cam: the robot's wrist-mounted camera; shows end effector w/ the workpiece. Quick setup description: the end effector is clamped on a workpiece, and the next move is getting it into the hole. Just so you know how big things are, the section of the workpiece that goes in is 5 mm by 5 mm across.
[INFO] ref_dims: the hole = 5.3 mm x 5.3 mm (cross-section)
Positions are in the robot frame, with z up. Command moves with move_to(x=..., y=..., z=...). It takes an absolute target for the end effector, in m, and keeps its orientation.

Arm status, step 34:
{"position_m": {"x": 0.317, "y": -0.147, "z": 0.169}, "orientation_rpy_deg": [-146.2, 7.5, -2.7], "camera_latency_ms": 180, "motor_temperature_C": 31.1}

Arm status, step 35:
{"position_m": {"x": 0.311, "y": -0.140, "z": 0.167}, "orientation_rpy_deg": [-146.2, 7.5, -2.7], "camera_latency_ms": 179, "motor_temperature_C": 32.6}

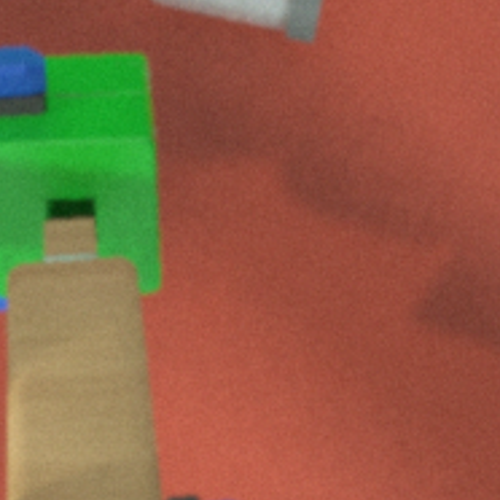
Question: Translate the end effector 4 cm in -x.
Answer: move_to(x=0.271, y=-0.140, z=0.167)
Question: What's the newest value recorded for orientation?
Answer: [-146.2, 7.5, -2.7]
